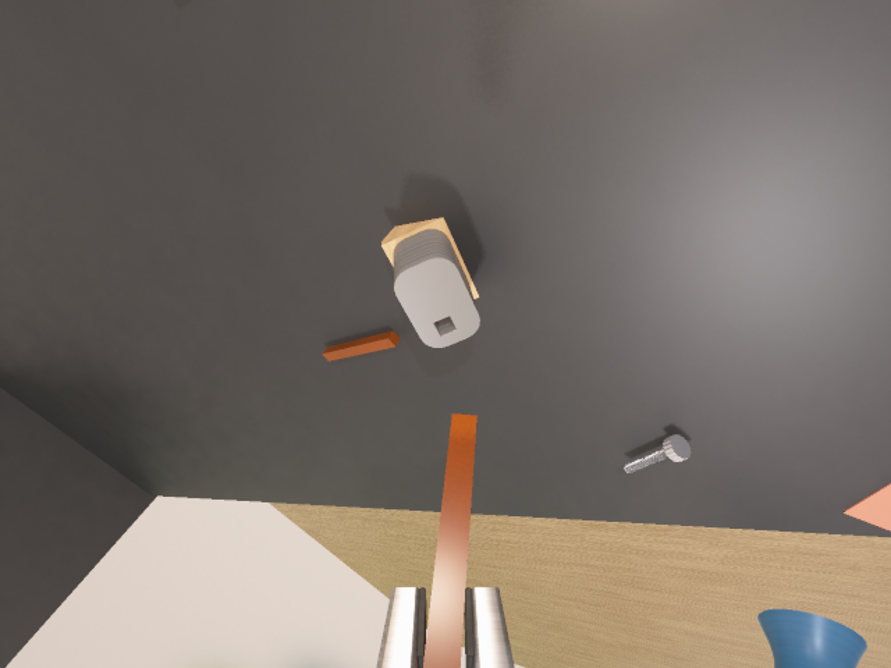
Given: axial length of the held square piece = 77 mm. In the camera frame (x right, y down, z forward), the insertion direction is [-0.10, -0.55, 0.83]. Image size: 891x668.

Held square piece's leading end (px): (464, 421)
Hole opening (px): (445, 326)
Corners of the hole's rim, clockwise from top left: (433, 323), (449, 316), (456, 329), (440, 336)
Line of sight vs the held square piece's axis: 51 deg
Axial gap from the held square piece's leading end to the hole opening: 83.6 mm
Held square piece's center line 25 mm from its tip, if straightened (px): (476, 484)
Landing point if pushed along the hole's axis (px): (440, 295)

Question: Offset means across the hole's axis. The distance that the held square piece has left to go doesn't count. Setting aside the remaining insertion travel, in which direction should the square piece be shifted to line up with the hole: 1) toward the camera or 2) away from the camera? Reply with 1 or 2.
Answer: 2

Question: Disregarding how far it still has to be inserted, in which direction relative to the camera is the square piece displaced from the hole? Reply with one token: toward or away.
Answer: toward

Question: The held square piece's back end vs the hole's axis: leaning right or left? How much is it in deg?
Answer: 13 deg left

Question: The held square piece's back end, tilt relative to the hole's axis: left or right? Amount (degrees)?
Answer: 13 deg left

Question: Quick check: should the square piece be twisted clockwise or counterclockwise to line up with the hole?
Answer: counterclockwise

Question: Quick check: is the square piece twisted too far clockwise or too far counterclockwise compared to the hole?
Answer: clockwise

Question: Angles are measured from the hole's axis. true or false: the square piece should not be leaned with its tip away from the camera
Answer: false

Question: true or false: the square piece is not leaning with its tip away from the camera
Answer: true
